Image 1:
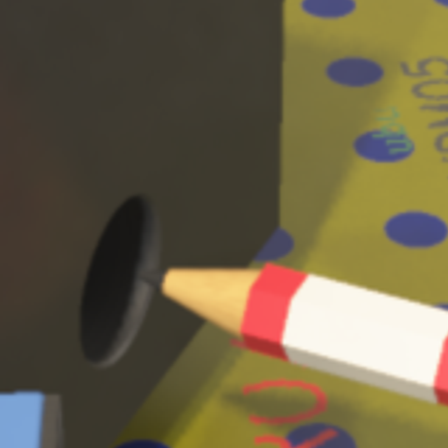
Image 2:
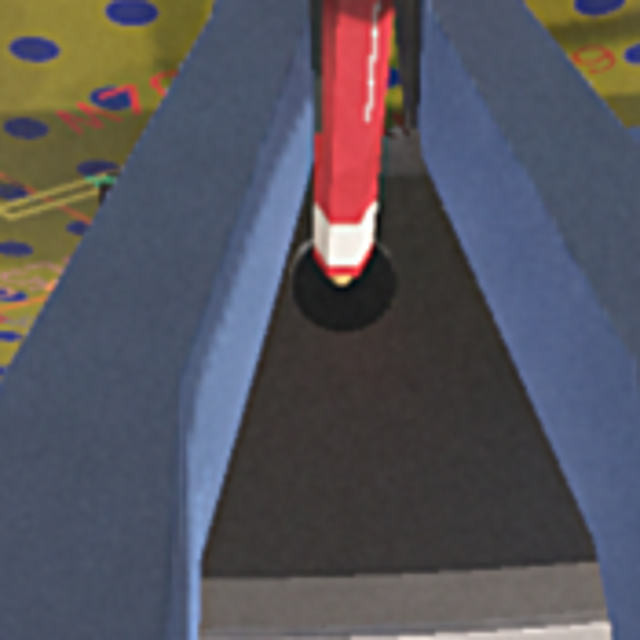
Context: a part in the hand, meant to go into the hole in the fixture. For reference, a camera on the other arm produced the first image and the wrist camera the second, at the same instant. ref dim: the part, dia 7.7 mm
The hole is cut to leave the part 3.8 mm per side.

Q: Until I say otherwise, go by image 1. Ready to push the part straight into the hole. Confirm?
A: Yes. It's lined up and straight, so guide it straight in.
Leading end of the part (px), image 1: (140, 274)
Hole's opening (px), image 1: (121, 281)
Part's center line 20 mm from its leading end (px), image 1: (351, 332)
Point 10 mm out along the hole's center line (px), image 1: (224, 309)
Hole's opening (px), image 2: (343, 281)
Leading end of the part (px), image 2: (340, 283)
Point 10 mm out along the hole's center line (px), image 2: (344, 255)
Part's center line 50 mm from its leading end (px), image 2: (348, 125)
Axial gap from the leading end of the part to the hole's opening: 0.17 cm
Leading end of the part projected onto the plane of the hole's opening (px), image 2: (339, 287)
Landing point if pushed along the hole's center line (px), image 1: (123, 269)
